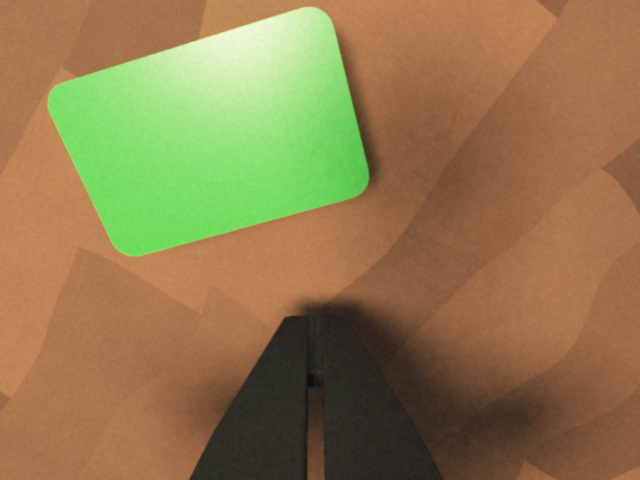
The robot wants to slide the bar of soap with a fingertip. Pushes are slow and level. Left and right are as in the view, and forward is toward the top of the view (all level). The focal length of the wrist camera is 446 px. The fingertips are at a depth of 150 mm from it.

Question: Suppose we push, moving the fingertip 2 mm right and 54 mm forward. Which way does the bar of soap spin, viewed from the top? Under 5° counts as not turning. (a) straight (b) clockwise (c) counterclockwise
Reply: c

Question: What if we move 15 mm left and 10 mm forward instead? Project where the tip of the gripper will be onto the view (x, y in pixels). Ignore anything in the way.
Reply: [270, 295]
